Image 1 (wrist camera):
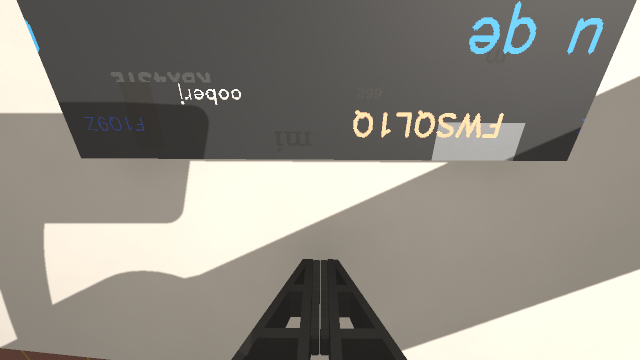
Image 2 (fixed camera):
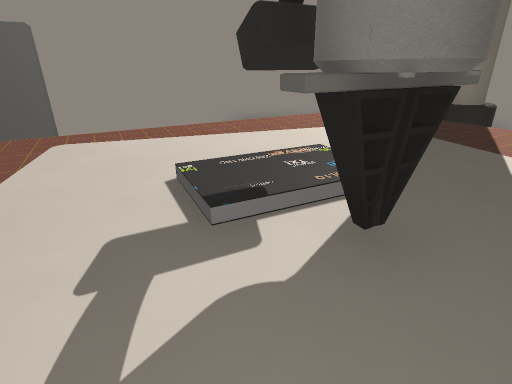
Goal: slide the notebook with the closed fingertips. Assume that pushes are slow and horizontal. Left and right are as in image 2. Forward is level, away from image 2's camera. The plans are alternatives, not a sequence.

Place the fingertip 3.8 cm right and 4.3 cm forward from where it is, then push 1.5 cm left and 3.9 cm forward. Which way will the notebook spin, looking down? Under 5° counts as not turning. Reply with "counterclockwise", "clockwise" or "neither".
counterclockwise

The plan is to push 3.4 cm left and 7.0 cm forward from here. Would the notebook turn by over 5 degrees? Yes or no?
No

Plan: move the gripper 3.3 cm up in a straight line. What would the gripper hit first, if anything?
Nothing

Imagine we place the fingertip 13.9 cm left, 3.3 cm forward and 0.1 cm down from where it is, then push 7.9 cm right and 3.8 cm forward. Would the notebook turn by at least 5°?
No

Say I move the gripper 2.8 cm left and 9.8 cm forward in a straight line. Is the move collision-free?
No

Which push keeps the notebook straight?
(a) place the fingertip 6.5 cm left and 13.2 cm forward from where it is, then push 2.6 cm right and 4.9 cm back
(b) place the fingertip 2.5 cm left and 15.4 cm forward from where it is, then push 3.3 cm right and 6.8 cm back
(a)

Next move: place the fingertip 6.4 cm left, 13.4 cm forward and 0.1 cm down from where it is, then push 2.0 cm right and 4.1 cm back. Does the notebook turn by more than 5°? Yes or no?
No

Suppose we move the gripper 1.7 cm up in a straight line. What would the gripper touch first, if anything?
Nothing

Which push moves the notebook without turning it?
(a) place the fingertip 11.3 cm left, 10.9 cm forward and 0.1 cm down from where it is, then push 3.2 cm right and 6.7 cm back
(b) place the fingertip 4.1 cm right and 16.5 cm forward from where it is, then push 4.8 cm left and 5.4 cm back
(b)

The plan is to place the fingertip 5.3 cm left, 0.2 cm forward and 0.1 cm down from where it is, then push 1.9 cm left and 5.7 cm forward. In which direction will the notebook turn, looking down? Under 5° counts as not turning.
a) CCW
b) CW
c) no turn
b

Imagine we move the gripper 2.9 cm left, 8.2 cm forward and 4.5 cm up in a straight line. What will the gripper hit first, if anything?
Nothing

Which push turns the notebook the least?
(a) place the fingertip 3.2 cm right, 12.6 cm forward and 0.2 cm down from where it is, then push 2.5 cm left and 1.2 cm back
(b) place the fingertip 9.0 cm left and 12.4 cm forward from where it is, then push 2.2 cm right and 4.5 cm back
(a)

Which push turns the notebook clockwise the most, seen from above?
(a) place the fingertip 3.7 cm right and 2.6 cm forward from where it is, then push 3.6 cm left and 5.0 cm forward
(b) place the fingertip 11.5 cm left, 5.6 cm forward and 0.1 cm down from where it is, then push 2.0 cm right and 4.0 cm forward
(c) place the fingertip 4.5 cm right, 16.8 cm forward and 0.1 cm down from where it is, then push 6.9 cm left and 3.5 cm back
(b)
